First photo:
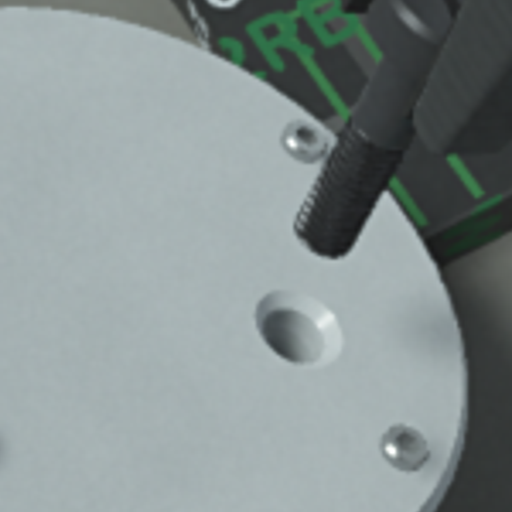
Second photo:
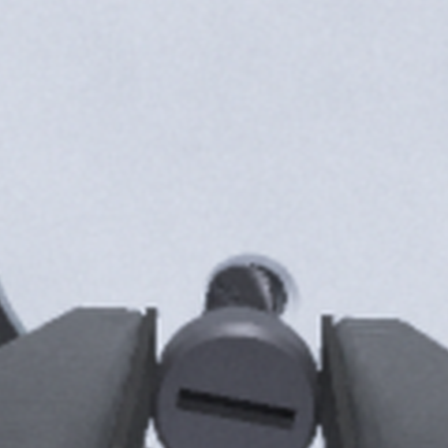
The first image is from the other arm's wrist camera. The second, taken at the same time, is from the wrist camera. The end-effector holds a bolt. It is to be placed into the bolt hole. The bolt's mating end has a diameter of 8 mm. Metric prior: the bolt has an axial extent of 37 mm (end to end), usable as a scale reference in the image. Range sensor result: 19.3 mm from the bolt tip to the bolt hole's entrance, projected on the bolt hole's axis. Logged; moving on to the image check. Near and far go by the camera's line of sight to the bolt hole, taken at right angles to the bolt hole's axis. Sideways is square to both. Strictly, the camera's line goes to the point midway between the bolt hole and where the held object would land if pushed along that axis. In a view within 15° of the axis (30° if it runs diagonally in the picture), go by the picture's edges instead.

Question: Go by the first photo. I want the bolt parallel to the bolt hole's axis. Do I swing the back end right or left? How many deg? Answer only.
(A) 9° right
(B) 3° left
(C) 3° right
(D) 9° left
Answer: C
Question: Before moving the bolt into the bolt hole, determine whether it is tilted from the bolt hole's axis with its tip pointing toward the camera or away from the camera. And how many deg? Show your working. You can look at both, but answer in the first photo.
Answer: If it were straight, the bolt would be seen about 48° from end-on
It's seen about 51° from end-on
Its back end leans 51 - 48 = 3° away from the camera, so its tip points toward the camera
=> toward, 3°
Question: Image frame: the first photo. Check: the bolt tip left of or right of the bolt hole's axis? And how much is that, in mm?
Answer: left, 3.8 mm
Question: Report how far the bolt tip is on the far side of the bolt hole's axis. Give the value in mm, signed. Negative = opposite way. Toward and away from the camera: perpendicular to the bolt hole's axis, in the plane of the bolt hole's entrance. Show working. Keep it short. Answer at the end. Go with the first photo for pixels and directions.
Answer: The first photo: tip at (322, 236), bolt hole at (299, 328)
The second photo: tip at (240, 296), bolt hole at (250, 301)
Let g be the gap along the axis, d the offset away from the first photo's camera, and s the offset to the right in the first photo
s ≈ -3.8 mm
In the first photo it looks 10.8 mm out along the axis: 0.71 g + 0.7 d + 0.01 s = 10.8
In the second photo it looks -1.2 mm across the axis (right is positive): 0.81 d - 0.58 s = -1.2
Solving: g = 19.4 mm, d = -4.2 mm
=> -4.2
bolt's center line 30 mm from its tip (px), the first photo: (423, 51)
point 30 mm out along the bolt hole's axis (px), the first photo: (398, 177)
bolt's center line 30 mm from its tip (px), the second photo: (237, 382)
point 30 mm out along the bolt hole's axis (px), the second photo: (228, 374)
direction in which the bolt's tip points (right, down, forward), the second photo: [0.01, -0.21, 0.98]
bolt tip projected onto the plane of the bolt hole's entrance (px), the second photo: (253, 257)
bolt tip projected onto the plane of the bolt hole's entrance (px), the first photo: (261, 331)
